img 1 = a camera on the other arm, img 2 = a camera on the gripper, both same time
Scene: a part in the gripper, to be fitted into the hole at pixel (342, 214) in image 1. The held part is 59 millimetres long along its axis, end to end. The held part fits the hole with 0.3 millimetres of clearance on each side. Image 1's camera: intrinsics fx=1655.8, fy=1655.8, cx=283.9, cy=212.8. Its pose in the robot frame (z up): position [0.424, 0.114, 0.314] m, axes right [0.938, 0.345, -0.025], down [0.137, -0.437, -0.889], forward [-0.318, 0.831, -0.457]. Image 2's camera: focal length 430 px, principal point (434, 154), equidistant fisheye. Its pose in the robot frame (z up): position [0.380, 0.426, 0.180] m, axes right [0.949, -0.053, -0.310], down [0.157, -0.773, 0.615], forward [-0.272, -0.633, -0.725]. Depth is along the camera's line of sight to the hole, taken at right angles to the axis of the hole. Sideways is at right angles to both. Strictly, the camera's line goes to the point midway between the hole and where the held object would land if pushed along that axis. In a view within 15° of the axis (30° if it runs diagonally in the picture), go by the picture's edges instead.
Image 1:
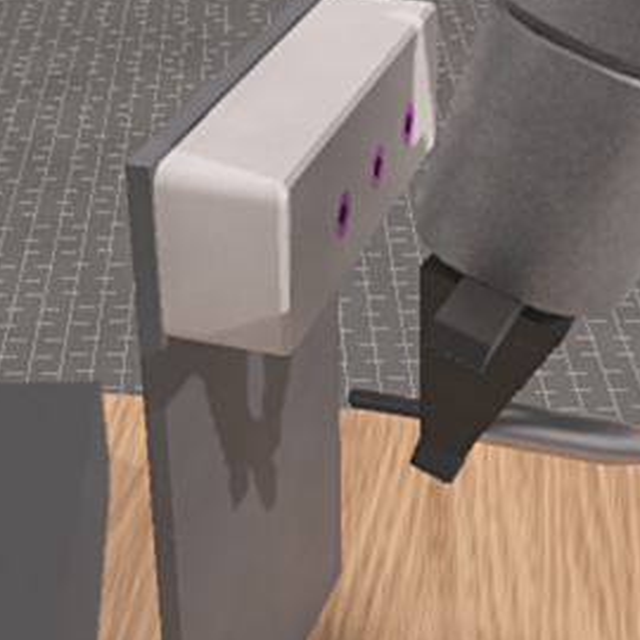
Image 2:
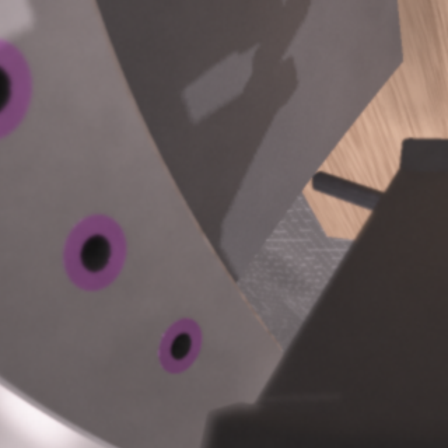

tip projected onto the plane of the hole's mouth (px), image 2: (307, 178)
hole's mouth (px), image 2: (181, 346)
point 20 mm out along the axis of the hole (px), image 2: (292, 404)
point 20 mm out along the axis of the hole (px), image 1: (446, 229)
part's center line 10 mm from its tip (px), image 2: (360, 195)

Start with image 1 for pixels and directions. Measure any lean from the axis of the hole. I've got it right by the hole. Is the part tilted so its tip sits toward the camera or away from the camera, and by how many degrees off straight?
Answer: Tip away from the camera, 6°

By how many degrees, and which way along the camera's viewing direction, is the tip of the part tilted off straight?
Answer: 6° away from the camera

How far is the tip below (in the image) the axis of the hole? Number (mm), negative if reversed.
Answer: +34

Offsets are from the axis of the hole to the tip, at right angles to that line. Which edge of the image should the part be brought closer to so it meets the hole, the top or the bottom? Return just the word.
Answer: top
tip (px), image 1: (350, 397)
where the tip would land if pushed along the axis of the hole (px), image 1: (342, 395)

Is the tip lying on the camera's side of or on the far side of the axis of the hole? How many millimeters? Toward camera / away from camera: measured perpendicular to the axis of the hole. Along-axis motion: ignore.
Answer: far side, 20 mm

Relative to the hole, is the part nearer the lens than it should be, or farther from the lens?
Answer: Farther
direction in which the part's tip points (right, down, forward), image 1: [-0.90, -0.11, 0.42]
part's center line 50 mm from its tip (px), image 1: (600, 440)
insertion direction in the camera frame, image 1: [-0.94, -0.14, 0.32]
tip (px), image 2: (315, 179)

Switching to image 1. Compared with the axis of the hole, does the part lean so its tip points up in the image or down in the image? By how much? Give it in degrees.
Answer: down, 1°
